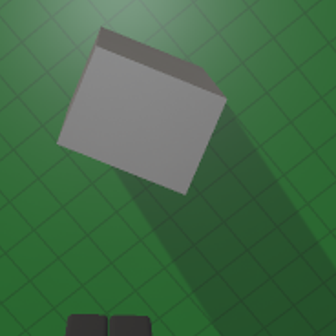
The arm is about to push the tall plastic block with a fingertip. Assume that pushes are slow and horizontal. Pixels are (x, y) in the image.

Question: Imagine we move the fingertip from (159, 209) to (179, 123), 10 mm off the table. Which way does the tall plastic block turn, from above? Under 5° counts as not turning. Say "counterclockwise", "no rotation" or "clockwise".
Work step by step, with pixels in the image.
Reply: In the image, it goes mostly up.
The center of mass is at (138, 100). Projected to the push's height, it's at (136, 89).
The push's line passes right of the center of mass.
Pushing up, right of the center of mass, turns it counterclockwise.
Answer: counterclockwise
